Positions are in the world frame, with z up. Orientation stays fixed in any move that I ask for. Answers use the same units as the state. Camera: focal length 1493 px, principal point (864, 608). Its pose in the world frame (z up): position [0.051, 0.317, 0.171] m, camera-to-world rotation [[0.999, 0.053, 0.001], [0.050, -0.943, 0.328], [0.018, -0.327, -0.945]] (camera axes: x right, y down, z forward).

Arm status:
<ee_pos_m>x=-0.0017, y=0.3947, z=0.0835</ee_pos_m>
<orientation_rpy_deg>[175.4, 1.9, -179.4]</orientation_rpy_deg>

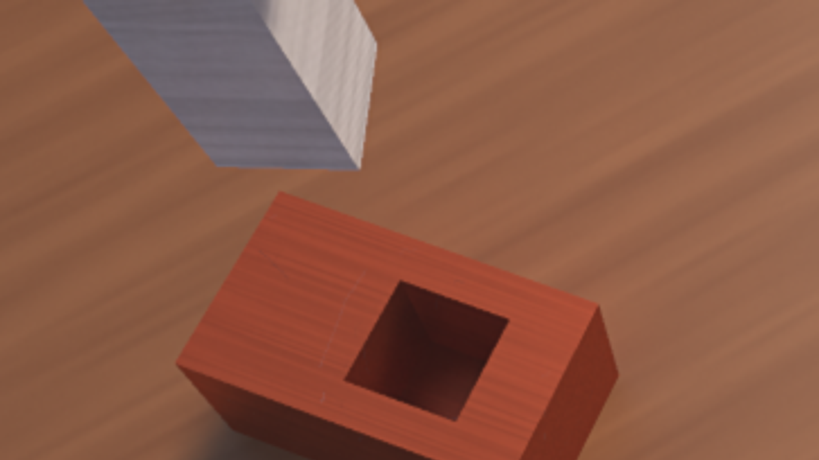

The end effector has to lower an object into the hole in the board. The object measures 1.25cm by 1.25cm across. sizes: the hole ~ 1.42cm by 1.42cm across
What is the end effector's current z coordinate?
0.0835
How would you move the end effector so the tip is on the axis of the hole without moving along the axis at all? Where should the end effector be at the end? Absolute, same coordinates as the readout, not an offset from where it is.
x=-0.0017, y=0.3948, z=0.0835
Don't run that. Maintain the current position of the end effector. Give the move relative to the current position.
x=0.0000, y=0.0000, z=0.0000
